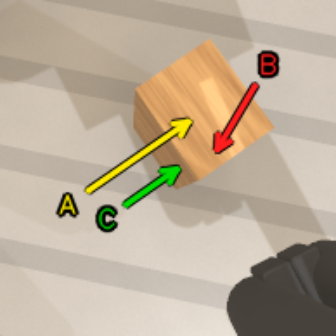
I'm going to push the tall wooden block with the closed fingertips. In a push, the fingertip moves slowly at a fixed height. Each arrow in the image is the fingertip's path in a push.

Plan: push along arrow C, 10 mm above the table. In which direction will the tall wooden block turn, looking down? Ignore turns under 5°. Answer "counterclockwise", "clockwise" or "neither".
counterclockwise
